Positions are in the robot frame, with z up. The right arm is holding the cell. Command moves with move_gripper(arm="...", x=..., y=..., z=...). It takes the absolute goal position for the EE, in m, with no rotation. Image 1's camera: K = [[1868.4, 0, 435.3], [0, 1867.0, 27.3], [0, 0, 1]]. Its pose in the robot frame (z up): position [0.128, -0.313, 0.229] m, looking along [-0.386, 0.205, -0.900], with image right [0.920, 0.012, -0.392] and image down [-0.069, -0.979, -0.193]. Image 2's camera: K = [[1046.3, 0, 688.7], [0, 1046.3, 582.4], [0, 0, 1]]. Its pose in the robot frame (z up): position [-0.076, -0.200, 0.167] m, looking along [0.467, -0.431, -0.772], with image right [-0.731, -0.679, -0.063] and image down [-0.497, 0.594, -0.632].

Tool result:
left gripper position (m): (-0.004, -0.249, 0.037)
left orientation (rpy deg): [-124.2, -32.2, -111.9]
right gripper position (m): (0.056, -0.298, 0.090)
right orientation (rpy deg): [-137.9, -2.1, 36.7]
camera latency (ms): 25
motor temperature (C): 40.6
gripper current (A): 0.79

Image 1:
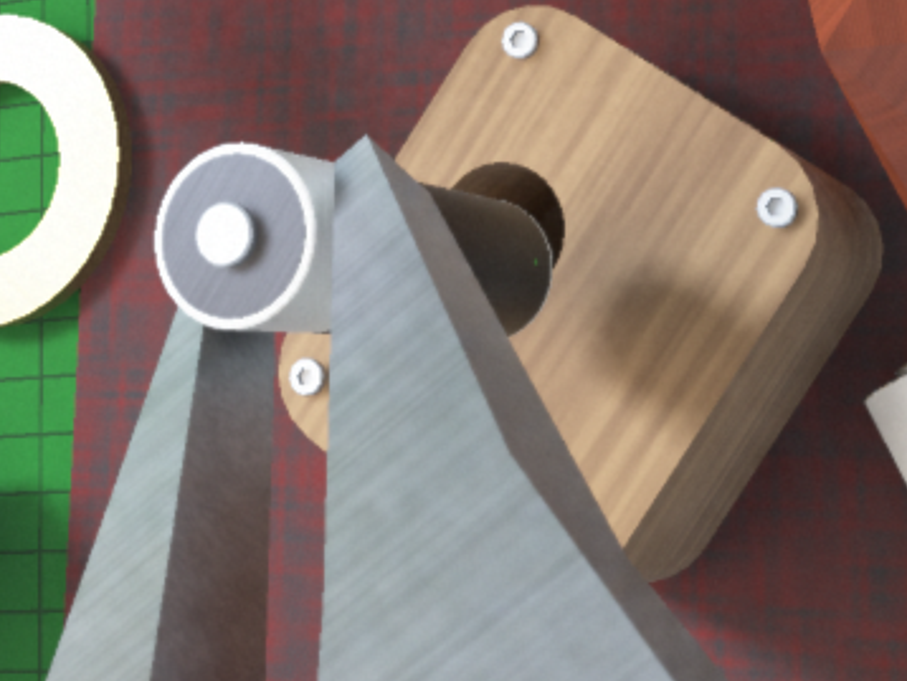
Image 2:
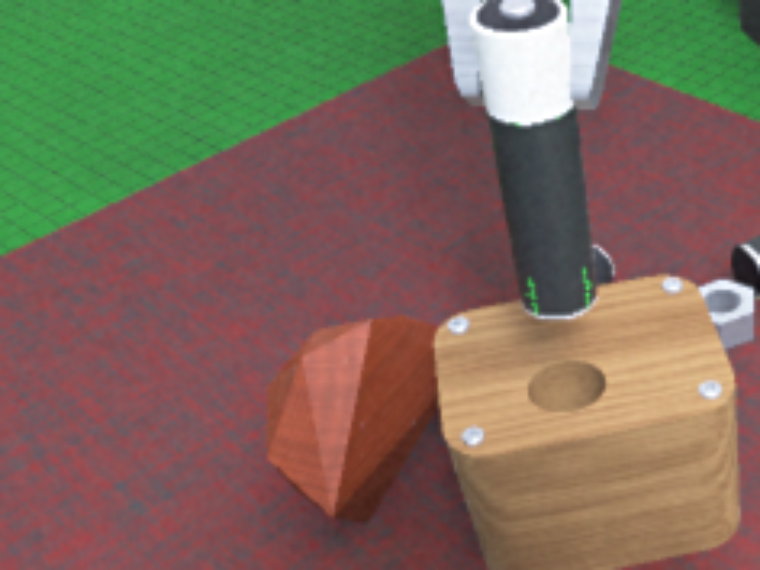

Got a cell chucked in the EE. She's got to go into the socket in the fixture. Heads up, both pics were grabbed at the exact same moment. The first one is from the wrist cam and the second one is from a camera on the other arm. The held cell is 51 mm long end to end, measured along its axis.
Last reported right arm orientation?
[-137.9, -2.1, 36.7]

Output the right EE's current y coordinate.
-0.298 m

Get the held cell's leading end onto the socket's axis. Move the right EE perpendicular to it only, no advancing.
move_gripper(arm="right", x=0.051, y=-0.292, z=0.090)
